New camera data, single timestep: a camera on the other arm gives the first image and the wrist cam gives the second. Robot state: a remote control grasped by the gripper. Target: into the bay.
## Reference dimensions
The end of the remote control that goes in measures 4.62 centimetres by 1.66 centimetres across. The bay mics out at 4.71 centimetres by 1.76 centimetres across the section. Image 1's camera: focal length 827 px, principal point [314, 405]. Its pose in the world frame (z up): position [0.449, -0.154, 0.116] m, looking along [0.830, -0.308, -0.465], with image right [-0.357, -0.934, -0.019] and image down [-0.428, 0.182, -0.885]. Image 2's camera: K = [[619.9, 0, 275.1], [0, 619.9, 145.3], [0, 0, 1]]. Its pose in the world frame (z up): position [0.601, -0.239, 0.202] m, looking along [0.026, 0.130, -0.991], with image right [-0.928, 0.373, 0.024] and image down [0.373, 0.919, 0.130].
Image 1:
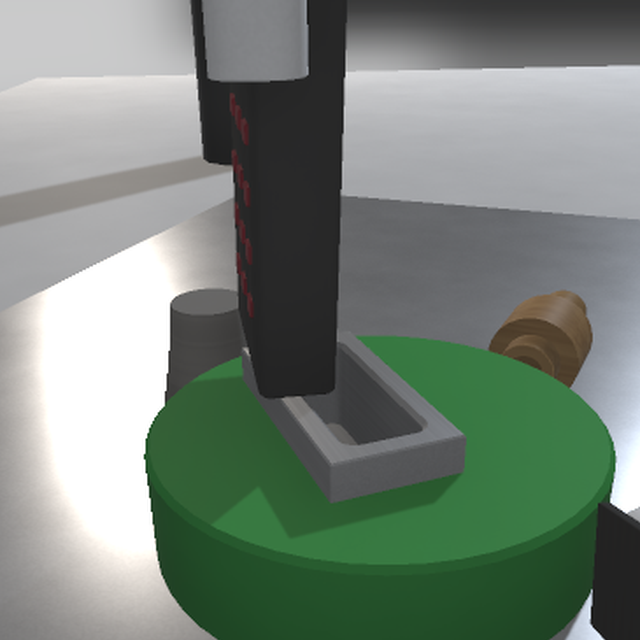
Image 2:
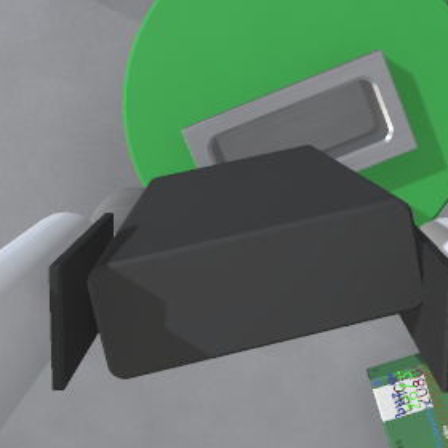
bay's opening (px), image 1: [341, 386]
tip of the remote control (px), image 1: [282, 347]
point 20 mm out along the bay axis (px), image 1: [341, 300]
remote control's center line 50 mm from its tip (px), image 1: [281, 131]
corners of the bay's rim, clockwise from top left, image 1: [269, 353], [337, 341], [428, 427], [346, 445]
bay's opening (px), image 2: [300, 139]
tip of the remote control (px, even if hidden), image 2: [237, 190]
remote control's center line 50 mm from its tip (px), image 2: [248, 234]
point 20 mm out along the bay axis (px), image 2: [305, 149]
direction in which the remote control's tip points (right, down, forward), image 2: [-0.10, -0.10, 0.99]
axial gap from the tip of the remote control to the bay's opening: 2.1 mm
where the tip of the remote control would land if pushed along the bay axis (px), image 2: [238, 189]
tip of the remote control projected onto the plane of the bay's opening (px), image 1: [283, 355]
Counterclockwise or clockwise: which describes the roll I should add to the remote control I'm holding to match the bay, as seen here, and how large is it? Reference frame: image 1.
Counterclockwise, 10°.
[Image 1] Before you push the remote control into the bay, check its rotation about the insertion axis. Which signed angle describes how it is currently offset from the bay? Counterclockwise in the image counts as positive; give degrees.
-10°
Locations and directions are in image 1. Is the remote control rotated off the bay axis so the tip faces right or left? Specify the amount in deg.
left, 2 degrees
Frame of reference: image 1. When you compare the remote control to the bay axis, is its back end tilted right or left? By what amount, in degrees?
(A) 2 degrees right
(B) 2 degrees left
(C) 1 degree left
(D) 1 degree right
A
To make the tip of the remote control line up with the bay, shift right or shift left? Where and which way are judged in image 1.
right
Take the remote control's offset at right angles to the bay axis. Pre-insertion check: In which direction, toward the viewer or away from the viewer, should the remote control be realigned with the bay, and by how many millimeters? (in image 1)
Toward the viewer, 17.4 mm
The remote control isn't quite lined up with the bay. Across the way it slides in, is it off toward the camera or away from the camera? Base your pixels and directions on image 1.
away
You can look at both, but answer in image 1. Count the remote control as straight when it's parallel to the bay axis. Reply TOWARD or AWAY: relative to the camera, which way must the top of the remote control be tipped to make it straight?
AWAY
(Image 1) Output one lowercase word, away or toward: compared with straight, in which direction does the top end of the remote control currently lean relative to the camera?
toward
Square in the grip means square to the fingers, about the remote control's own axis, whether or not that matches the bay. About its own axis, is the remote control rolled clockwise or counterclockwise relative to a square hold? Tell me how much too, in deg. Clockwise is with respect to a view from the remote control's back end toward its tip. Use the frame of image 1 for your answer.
counterclockwise, 13 degrees
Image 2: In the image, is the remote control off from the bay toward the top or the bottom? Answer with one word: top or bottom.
bottom
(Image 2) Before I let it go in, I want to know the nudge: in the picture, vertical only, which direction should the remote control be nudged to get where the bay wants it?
Up
